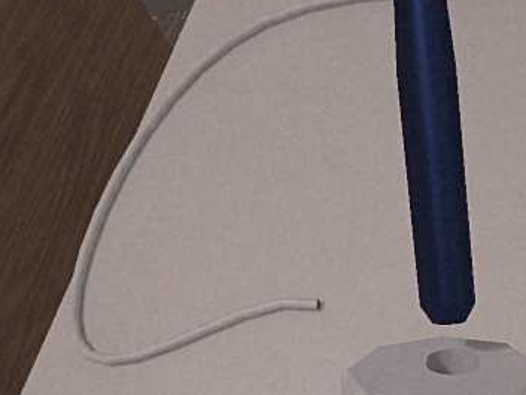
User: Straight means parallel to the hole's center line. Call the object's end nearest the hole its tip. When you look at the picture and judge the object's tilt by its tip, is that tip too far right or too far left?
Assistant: The tip is too far right.
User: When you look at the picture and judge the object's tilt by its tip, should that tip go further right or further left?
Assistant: The tip should go further left.
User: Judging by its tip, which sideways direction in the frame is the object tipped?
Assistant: Right
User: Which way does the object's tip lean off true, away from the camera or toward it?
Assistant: Toward
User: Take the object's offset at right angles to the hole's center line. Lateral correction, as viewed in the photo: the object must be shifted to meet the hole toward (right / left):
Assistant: Right
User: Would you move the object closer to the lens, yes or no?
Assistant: Yes
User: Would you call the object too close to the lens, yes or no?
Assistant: No
